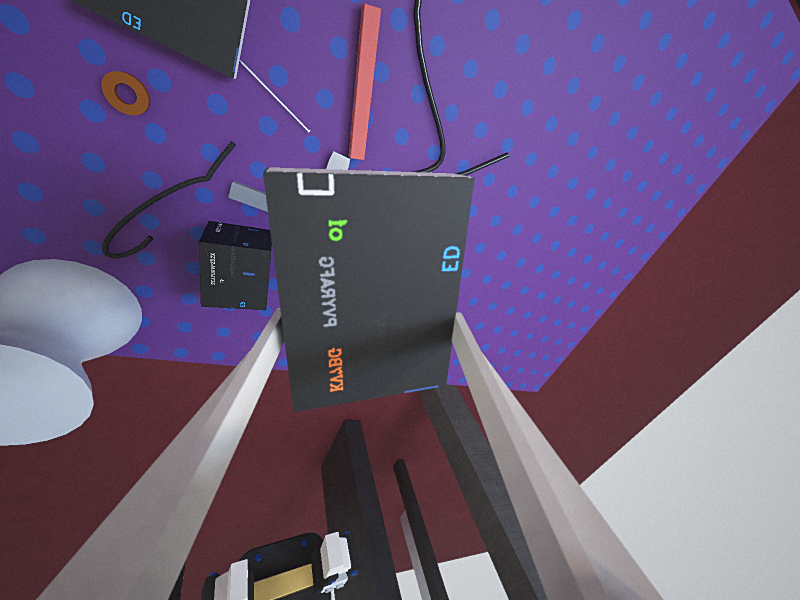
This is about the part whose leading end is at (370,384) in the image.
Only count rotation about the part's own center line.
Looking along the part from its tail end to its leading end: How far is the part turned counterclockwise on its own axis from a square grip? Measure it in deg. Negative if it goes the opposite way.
13
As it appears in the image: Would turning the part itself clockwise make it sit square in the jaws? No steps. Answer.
yes
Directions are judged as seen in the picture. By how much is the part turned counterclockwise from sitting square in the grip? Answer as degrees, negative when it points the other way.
13
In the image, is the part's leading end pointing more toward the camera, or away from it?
away
